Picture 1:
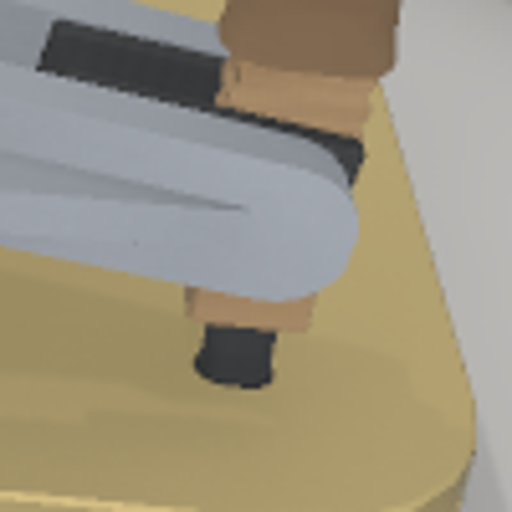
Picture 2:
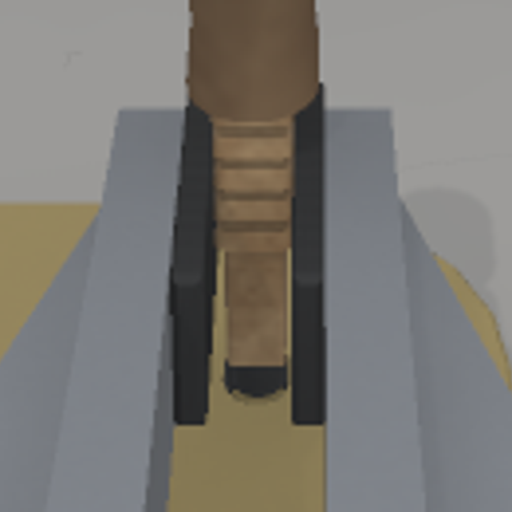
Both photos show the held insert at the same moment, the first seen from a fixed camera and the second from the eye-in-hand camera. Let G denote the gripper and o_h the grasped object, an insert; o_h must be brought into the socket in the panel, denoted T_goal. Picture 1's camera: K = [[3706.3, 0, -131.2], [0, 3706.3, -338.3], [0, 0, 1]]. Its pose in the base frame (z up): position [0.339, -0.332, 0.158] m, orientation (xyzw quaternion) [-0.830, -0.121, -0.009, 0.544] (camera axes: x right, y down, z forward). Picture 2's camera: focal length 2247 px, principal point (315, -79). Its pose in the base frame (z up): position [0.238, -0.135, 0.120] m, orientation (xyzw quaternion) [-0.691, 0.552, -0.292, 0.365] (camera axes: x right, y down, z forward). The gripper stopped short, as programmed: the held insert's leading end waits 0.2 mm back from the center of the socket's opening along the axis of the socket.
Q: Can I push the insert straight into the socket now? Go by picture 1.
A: Yes. It's lined up and straight, so slide it straight in.

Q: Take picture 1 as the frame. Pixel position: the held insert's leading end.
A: (233, 367)

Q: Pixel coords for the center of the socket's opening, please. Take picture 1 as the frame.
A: (233, 368)

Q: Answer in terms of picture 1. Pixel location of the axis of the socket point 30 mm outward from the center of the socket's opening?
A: (315, 6)

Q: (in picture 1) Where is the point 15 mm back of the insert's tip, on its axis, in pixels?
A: (273, 190)

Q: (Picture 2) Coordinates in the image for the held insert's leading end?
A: (258, 371)

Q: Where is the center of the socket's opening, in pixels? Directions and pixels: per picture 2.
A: (256, 372)

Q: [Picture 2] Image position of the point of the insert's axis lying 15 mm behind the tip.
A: (255, 205)

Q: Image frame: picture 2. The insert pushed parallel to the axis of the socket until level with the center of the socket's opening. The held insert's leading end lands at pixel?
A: (258, 373)

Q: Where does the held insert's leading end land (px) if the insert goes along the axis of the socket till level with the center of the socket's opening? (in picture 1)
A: (232, 369)

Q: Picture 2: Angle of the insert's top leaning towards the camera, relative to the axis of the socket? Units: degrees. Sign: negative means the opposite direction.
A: 0.0

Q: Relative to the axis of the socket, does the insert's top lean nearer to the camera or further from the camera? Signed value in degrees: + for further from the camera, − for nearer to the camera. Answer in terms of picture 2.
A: 0.0
